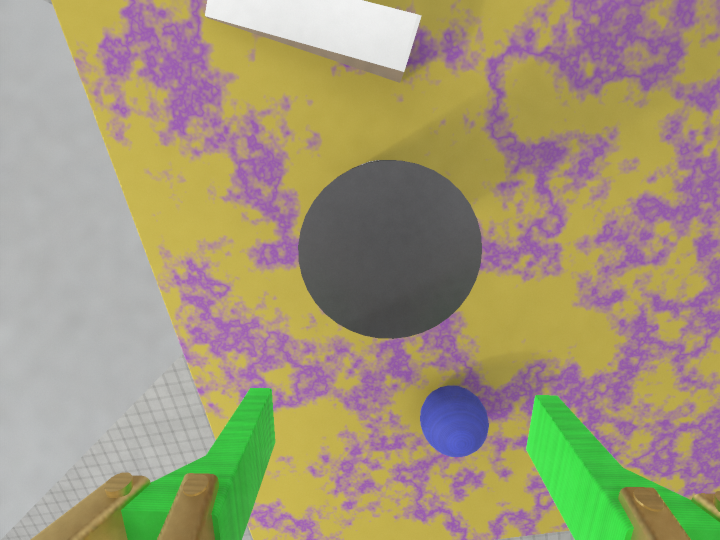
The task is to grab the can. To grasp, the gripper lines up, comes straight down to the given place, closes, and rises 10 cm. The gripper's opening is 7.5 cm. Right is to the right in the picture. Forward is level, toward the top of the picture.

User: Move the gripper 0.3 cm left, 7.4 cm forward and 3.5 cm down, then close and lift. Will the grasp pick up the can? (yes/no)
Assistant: no
